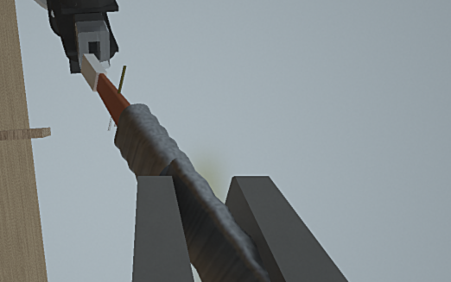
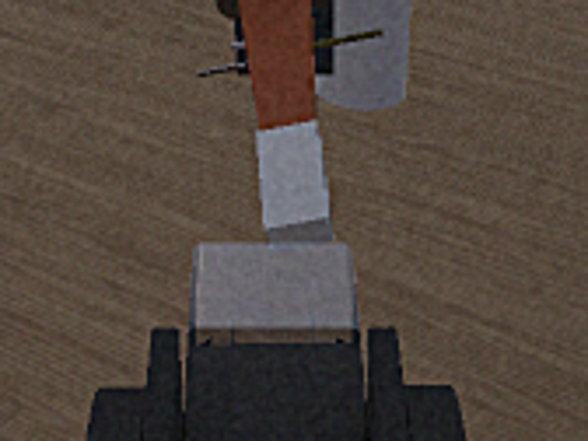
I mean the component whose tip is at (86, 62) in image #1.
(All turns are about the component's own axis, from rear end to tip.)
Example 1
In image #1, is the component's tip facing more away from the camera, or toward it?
Away

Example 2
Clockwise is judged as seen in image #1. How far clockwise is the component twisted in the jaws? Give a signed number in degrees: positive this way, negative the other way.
+13
